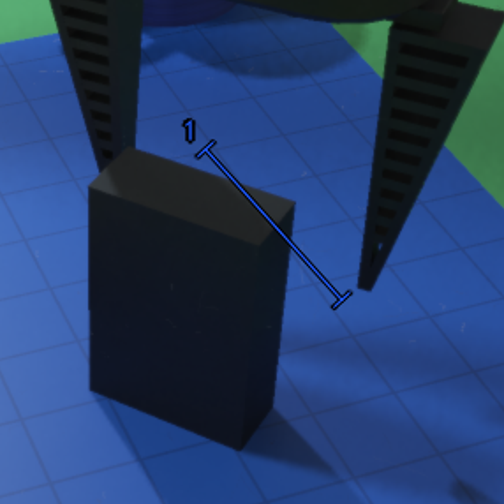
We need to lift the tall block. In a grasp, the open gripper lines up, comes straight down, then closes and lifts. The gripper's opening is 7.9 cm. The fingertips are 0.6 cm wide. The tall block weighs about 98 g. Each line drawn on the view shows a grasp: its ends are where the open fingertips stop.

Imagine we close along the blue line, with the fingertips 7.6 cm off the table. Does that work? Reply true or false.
false
